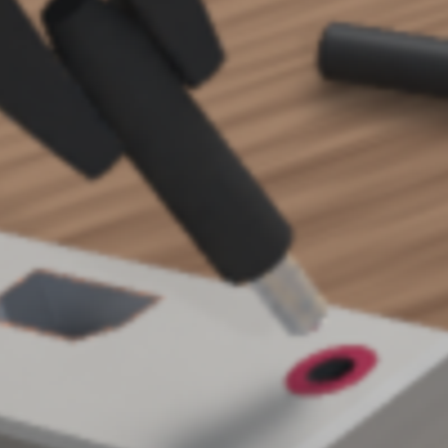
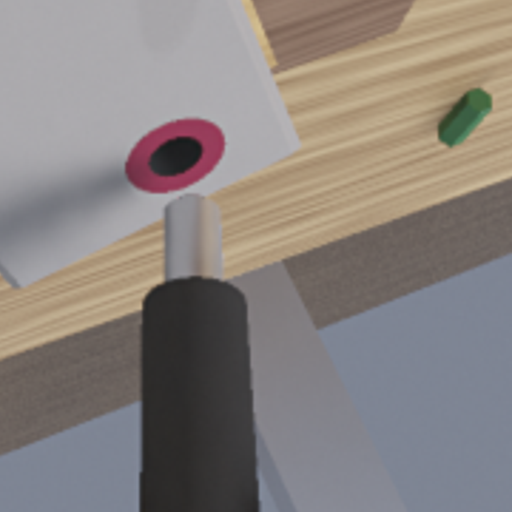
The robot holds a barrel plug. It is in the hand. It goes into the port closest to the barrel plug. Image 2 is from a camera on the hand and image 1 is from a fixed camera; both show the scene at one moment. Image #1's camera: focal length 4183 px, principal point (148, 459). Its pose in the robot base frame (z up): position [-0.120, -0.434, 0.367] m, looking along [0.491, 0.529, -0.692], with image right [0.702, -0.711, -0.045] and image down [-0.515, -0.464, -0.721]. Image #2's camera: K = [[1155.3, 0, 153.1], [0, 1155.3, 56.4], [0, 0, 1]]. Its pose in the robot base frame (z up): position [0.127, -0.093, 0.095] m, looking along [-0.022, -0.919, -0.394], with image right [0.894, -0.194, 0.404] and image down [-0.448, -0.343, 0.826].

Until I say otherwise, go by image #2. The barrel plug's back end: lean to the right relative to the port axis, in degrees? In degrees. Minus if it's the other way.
-18.0
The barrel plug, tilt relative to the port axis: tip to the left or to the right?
right
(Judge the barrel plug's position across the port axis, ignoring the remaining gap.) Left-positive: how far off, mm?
0.6 mm
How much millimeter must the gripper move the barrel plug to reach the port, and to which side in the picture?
0.6 mm to the right
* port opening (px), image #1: (331, 370)
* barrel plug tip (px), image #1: (309, 322)
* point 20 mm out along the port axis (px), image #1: (279, 211)
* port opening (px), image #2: (175, 156)
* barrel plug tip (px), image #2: (191, 206)
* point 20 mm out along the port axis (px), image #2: (249, 318)
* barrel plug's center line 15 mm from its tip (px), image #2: (195, 345)
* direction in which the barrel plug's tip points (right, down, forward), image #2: [0.00, -0.72, 0.70]
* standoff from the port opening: 6.5 mm
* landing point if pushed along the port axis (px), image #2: (169, 158)
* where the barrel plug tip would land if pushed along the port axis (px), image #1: (326, 373)
